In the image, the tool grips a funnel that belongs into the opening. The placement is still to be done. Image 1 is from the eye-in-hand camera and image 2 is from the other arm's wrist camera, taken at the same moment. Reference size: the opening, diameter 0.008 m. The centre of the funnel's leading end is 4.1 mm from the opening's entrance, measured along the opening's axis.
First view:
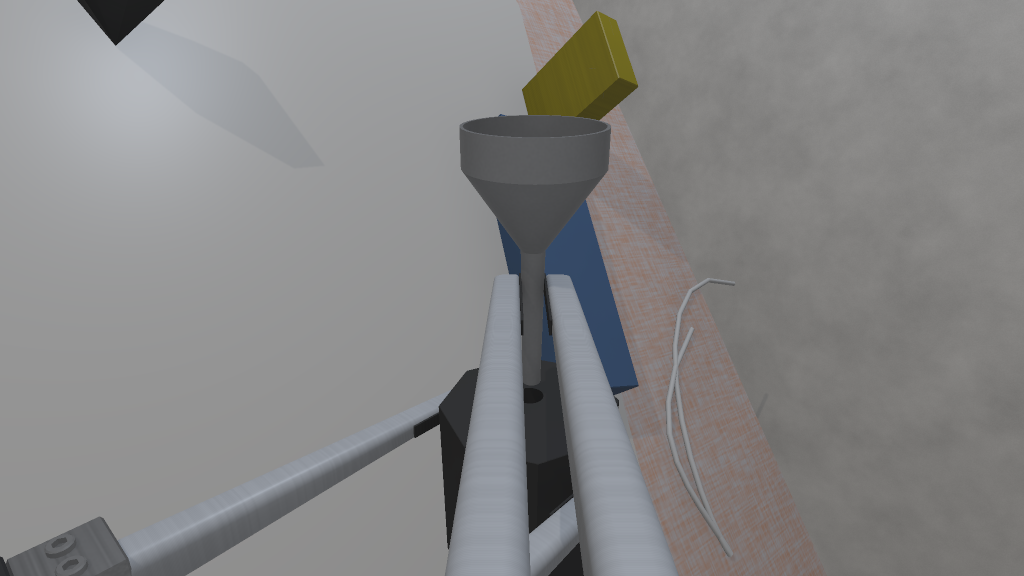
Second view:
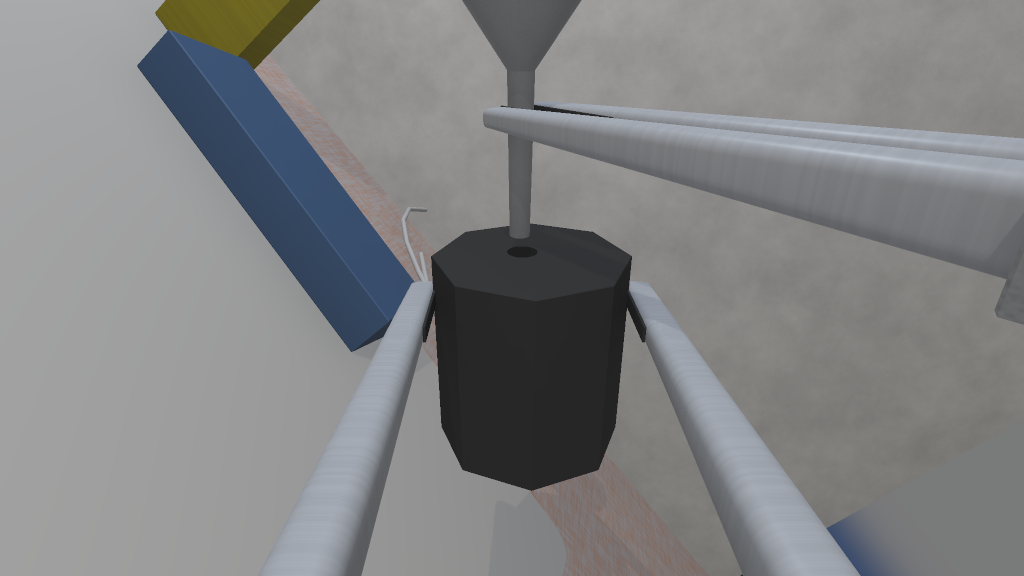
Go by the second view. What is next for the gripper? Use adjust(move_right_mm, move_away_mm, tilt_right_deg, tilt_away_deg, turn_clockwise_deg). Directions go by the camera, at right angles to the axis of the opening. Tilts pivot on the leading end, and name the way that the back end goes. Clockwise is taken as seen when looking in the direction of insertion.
adjust(0.7, -1.5, 0, 0, 0)
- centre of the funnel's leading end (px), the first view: [531, 380]
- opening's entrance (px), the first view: [529, 395]
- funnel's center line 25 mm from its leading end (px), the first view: [532, 302]
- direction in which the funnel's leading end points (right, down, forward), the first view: [0.00, 0.91, 0.41]
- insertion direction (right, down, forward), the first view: [0.00, 0.91, 0.41]
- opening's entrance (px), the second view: [522, 251]
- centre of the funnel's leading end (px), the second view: [519, 235]
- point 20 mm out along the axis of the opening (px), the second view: [523, 175]
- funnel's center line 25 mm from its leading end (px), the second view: [520, 137]
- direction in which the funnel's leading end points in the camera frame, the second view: [0.00, 0.90, 0.43]
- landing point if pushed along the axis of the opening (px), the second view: [519, 249]
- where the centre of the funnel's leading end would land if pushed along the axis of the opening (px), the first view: [531, 392]
